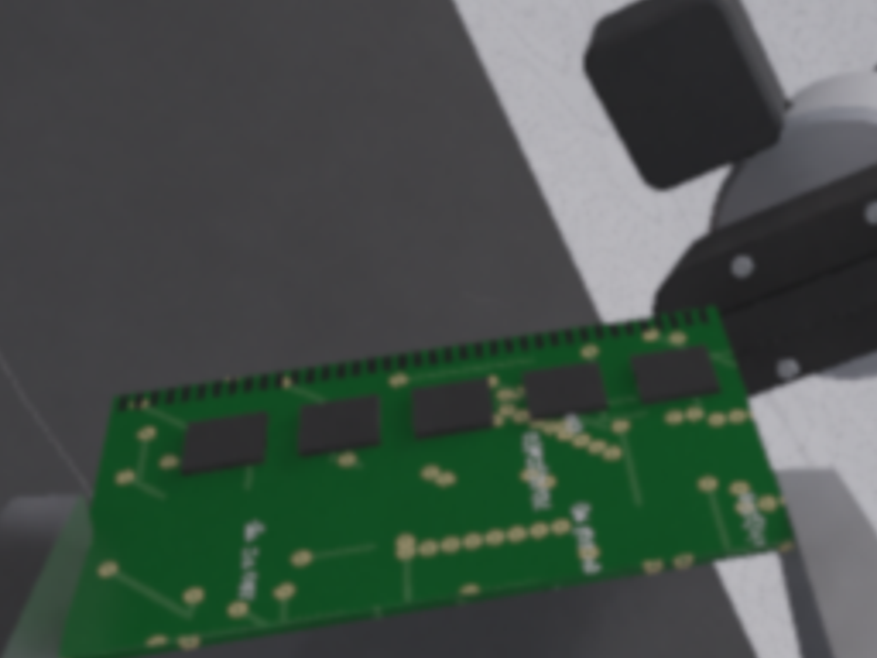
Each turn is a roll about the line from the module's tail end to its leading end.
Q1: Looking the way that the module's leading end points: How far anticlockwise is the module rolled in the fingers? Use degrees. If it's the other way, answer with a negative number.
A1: 5
